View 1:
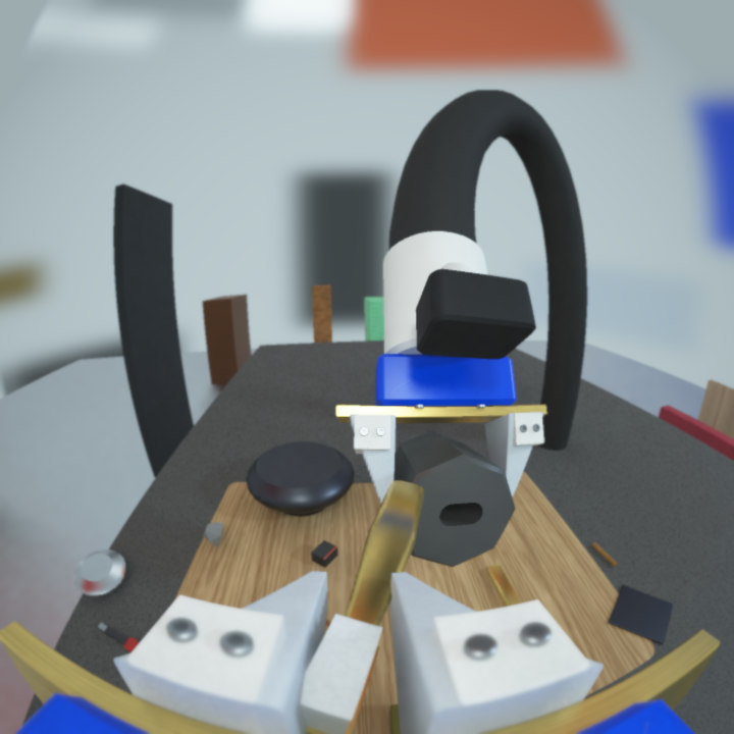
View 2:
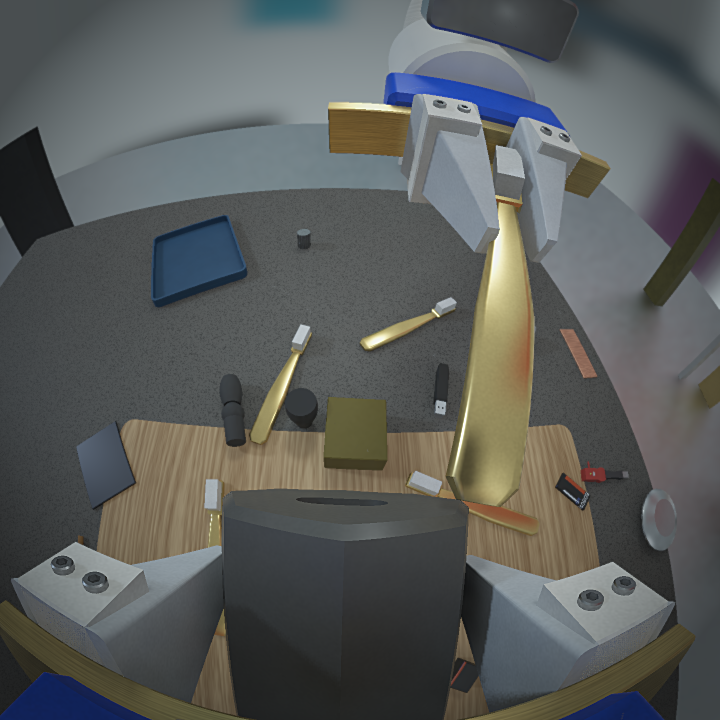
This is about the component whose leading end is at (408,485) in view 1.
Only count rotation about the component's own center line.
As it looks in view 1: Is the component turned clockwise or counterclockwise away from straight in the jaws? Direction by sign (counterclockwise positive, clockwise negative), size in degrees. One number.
-9.8

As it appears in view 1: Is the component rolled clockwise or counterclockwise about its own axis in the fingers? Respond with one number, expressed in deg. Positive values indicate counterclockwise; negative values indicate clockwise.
-9.8
